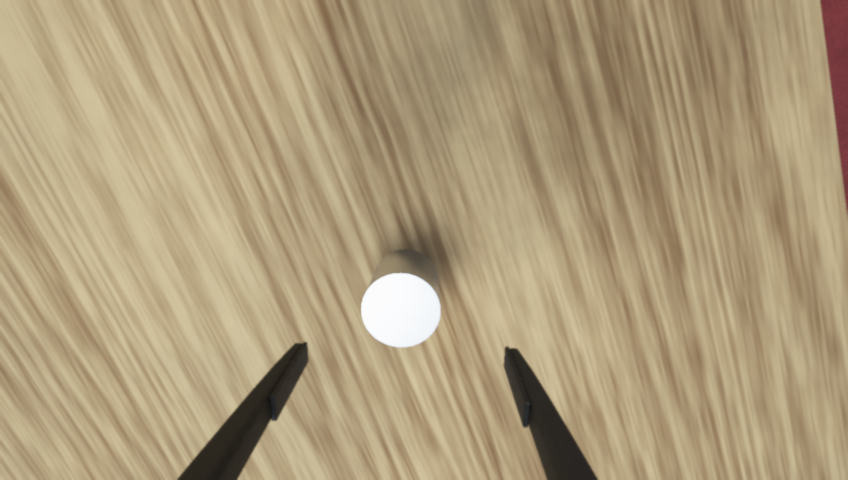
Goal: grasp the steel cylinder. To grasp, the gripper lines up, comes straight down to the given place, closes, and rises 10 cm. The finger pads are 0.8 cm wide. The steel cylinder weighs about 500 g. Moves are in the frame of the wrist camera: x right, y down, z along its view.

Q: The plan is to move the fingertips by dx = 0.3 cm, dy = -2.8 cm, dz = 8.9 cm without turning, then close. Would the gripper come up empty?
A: Yes

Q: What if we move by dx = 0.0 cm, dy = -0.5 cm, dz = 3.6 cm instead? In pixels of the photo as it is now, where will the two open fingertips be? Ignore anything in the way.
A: (329, 318) and (488, 322)

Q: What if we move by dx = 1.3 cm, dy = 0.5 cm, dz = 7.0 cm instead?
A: (368, 325) and (502, 329)

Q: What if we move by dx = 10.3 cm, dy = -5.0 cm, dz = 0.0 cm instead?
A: (586, 216) and (783, 220)

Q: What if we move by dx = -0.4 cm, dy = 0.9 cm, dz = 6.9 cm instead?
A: (336, 333) and (471, 336)
